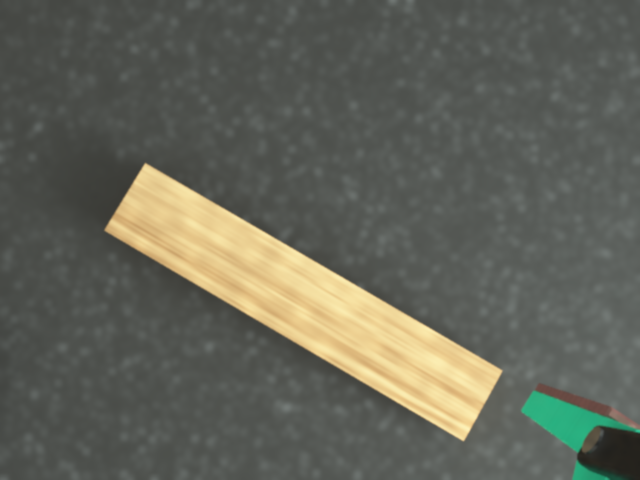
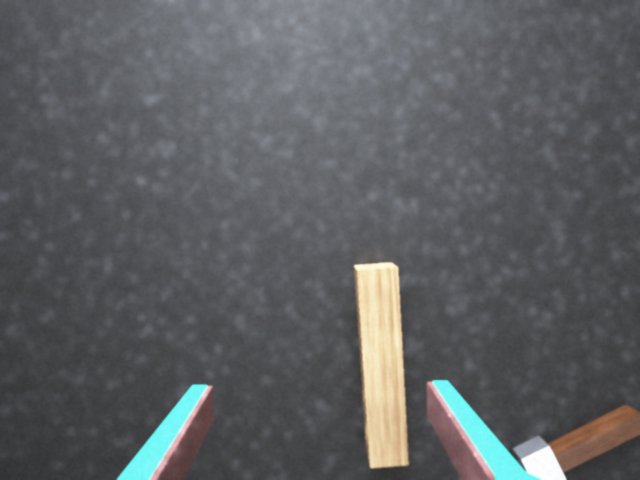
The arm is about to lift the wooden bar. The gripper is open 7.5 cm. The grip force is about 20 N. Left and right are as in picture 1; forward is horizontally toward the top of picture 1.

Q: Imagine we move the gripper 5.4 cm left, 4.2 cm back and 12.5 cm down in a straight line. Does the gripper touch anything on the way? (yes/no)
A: no
